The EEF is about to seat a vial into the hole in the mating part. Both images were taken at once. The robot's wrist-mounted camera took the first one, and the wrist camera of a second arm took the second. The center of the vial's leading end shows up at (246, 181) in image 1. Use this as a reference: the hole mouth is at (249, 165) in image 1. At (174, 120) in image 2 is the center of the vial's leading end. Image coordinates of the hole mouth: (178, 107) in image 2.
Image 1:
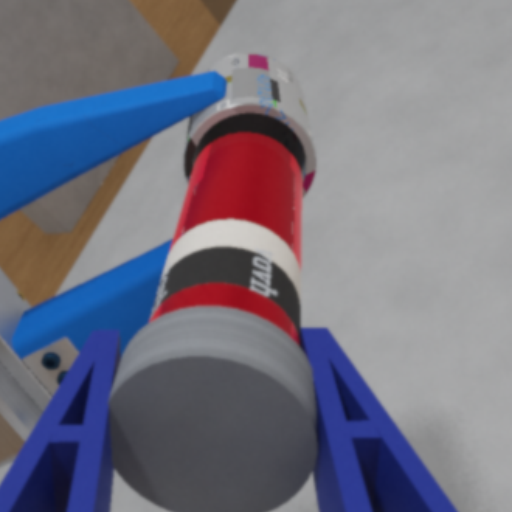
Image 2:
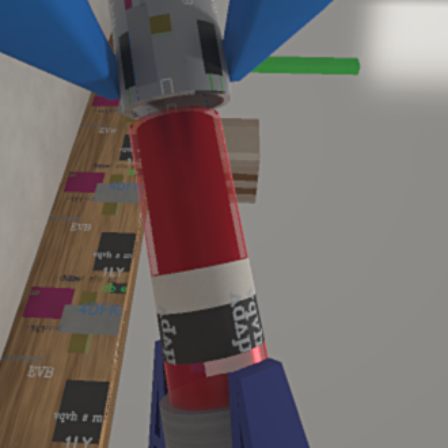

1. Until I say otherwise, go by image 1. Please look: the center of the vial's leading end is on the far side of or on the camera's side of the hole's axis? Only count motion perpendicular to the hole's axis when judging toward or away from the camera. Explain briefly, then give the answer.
Image 1: tip at (246, 181), hole at (249, 165)
Image 2: tip at (174, 120), hole at (178, 107)
Let g be the gap along the axis, d the offset away from image 1's camera, and s the offset to the right in image 1
s ≈ -0.9 mm
In image 1 it looks 4.2 mm out along the axis: 0.43 g + 0.9 d = 4.2
In image 2 it looks 3.8 mm out along the axis: 0.98 g - 0.11 d + 0.19 s = 3.8
Solving: g = 4.3 mm, d = 2.6 mm
=> Far side
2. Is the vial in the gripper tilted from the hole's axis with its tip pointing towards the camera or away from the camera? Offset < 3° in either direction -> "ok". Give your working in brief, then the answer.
Tip at (246, 181)
50 mm back along its center line: (230, 294)
If it were straight, that would be at (249, 291)
The difference has a component of 2.8 px away from the camera
At about 4.17 px/mm, that's 2.8 / 4.17 = 0.7 mm
Its rear end leans asin(0.7 / 50) = 1° that way, so its tip points towards the camera
=> ok
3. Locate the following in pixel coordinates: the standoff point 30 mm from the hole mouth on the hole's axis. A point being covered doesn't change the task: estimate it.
(251, 221)
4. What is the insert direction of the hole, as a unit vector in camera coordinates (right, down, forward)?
[0.04, -0.40, 0.92]
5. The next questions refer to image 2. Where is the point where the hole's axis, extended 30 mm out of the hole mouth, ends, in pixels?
(192, 201)
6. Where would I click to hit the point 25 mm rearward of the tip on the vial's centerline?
(187, 199)
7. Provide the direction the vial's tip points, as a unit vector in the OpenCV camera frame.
[-0.18, -0.96, 0.23]
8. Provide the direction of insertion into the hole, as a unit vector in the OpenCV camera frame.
[-0.15, -0.98, 0.15]
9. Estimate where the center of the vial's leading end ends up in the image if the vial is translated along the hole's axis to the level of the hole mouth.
(172, 106)
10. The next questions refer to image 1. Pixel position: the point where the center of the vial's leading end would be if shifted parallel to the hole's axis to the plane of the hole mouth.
(246, 174)
